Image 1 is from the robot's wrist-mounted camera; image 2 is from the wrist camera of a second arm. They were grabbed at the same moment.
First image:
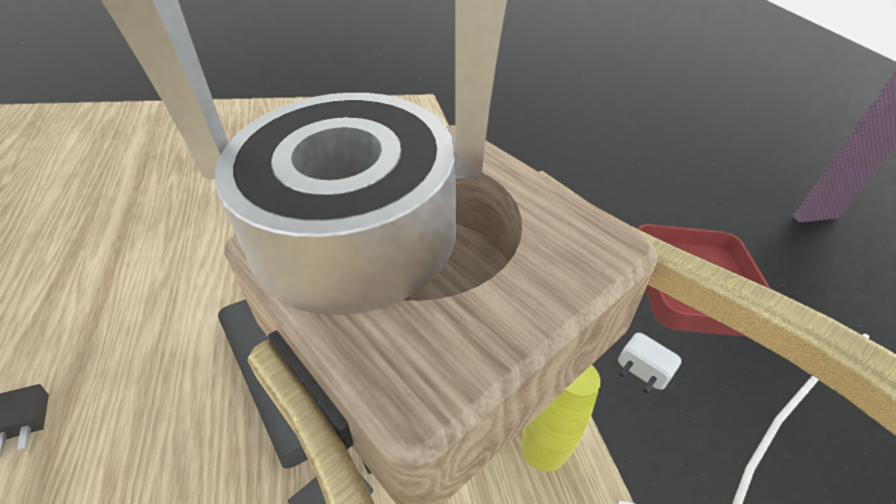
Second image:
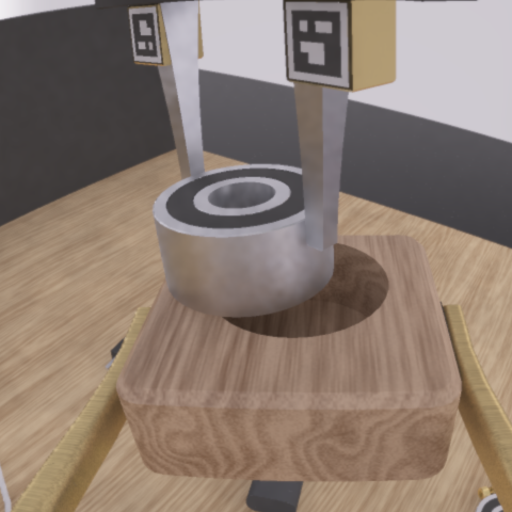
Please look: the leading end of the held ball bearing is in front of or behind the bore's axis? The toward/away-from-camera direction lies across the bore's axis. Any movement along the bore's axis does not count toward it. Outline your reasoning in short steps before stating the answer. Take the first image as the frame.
The first image: leading end at (354, 232), bore at (420, 220)
The second image: leading end at (249, 267), bore at (298, 282)
Let g be the gap along the axis, d the offset away from the first image's camera, and s the offset to the right in the first image
s ≈ -15.1 mm
In the first image it looks -1.6 mm out along the axis: 0.73 g + 0.68 d + 0.06 s = -1.6
In the second image it looks -13.0 mm across the axis (right is positive): 0.6 d + 0.8 s = -13.0
Solving: g = 0.5 mm, d = -1.5 mm
=> In front

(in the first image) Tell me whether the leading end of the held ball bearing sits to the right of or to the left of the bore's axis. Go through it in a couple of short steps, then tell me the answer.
Leading end at (354, 232), bore at (420, 220)
Gap along the axis ≈ 0.4 mm
Pushed straight in, it lands at (354, 233)
Its miss has a component of 67.2 px to the left
Scale that way ≈ 4.45 px/mm
Offset = 67.2 / 4.45 = 15.1 mm
=> Left

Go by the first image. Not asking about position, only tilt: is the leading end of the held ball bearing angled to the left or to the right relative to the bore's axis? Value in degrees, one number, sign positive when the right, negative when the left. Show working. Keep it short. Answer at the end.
Leading end at (354, 232)
20 mm back along its center line: (338, 158)
If it were straight, that would be at (339, 158)
The difference has a component of 1.0 px to the left
At about 5.23 px/mm, that's 1.0 / 5.23 = 0.2 mm
Its tail end leans asin(0.2 / 20) = 1° that way, so its leading end points to the right
=> 1
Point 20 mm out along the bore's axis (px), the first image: (415, 147)
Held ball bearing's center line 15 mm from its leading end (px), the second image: (244, 217)
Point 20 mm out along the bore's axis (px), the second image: (294, 211)
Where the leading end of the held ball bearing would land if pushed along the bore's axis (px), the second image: (249, 269)

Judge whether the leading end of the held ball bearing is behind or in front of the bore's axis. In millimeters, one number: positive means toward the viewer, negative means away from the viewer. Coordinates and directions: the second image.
-8.5
